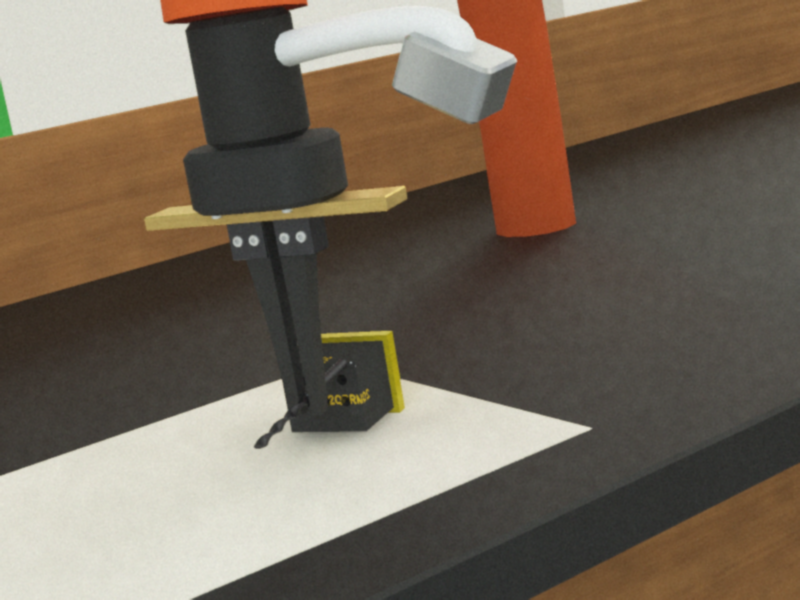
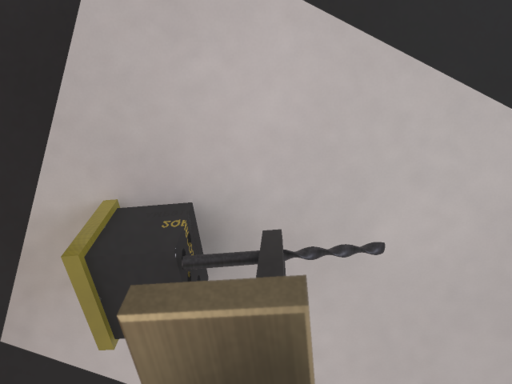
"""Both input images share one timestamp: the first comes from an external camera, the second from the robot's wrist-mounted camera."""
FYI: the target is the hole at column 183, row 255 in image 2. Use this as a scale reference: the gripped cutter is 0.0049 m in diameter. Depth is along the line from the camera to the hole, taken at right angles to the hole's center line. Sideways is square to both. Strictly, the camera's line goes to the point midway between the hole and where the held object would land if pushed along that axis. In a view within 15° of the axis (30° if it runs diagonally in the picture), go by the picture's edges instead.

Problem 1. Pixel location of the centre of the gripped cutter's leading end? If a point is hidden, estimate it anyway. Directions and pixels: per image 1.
(343, 362)

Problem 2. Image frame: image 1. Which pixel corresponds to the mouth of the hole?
(341, 379)

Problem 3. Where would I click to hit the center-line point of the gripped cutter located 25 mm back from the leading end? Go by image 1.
(315, 390)

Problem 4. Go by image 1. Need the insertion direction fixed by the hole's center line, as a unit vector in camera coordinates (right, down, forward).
[0.39, -0.28, 0.88]

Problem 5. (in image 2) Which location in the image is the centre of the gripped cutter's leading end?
(182, 263)

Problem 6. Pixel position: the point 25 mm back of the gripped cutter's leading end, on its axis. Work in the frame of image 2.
(253, 257)

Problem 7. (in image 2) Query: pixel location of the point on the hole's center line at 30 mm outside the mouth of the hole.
(264, 250)

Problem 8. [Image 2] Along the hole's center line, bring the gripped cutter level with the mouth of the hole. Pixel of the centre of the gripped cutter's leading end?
(177, 263)

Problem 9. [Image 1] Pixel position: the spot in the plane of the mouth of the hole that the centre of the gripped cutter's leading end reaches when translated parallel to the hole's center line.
(344, 361)

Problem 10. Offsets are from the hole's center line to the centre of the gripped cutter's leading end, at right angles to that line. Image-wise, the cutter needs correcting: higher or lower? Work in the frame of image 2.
Higher

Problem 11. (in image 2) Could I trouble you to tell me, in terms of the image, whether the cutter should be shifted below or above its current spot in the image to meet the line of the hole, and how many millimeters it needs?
Above, 2.6 mm

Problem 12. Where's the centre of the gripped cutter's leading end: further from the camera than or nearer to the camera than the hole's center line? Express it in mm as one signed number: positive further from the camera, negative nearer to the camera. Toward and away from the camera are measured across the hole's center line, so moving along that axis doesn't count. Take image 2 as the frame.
-8.9

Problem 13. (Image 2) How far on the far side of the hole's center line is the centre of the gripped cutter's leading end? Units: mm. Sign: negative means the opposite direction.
-8.9

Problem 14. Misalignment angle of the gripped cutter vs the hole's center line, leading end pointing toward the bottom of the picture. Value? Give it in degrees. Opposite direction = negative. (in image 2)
0

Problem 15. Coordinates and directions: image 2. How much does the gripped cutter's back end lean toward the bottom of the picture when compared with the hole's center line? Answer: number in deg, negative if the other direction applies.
0

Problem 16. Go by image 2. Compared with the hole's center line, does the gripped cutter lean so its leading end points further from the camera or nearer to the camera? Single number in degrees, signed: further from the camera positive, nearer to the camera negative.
-13

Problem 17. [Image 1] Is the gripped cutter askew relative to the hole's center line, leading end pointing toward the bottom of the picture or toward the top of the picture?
Up

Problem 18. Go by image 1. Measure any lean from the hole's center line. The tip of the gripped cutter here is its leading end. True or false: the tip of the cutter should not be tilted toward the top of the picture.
True
